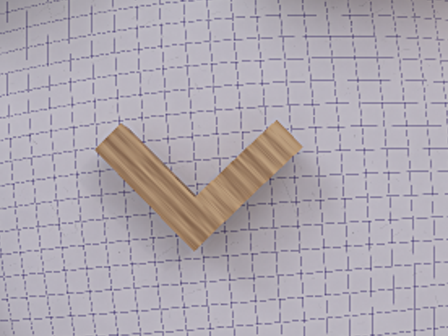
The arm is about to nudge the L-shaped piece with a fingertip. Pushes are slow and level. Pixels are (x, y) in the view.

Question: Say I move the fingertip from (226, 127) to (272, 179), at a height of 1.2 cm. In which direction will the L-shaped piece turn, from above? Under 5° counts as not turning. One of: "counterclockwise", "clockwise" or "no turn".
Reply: clockwise
